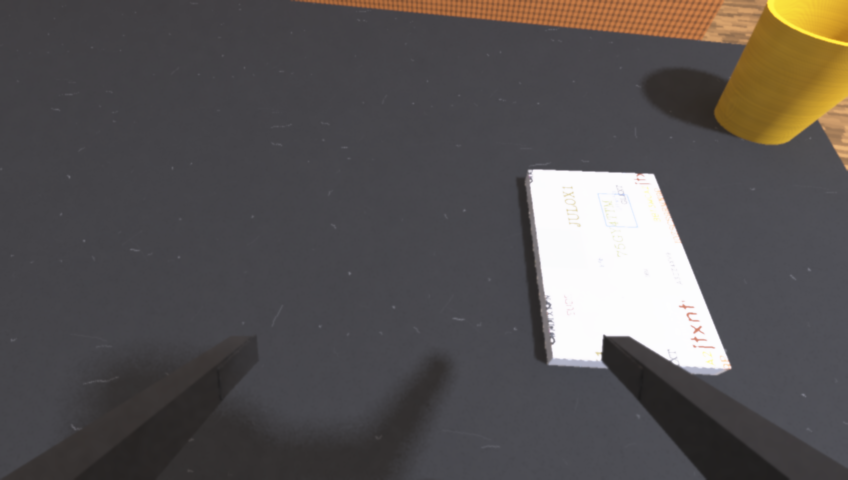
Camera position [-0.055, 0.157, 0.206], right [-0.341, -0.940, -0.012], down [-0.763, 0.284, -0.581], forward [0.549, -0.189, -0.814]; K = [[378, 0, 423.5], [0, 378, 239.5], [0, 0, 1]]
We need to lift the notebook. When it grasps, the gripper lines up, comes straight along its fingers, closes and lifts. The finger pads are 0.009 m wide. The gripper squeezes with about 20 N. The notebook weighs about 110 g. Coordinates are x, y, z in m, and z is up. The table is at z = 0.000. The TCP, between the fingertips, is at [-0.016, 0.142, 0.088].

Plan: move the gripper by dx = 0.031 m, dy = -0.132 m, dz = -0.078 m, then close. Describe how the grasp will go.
It's held firmly, and lifts cleanly.

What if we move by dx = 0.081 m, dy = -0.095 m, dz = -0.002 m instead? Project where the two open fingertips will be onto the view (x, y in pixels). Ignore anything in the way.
[441, 131] and [666, 129]

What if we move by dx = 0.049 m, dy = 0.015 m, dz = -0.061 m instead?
[263, 311] and [475, 311]

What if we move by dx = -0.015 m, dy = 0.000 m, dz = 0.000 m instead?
[262, 394] and [631, 394]

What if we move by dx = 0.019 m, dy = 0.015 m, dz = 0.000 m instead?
[206, 312] and [529, 311]

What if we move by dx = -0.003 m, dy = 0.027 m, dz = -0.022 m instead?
[202, 404] and [516, 404]

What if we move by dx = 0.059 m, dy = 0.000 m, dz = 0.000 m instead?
[244, 212] and [513, 211]

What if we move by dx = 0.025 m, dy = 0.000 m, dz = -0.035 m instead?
[282, 322] and [535, 322]

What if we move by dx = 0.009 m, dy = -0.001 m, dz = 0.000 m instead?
[258, 321] and [588, 321]
